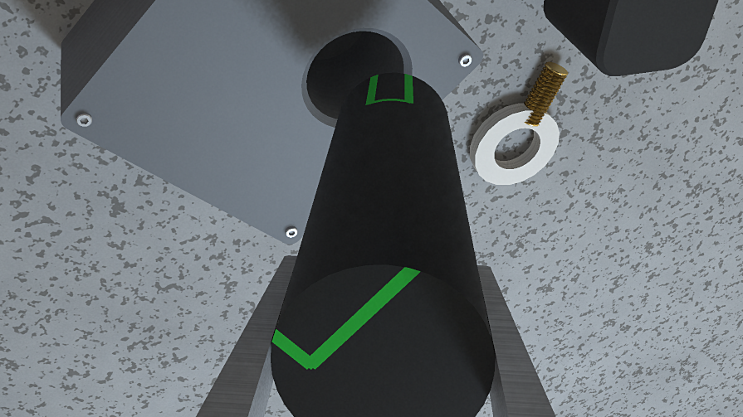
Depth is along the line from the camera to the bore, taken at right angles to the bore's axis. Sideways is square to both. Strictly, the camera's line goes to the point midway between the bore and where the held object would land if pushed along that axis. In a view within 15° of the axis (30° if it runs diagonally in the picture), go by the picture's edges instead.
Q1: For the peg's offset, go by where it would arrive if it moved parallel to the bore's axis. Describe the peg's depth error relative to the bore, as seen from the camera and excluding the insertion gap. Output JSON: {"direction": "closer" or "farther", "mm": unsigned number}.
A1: {"direction": "closer", "mm": 1.1}
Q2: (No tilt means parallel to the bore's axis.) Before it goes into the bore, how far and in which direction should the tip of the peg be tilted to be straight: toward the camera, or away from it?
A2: 25° toward the camera
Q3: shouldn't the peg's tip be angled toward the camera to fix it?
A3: yes
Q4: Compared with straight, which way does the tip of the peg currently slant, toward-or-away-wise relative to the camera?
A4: Away from the camera
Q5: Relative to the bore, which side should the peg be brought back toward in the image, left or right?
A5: Left
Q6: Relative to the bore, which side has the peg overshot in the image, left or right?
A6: Right
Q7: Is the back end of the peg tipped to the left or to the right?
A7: left
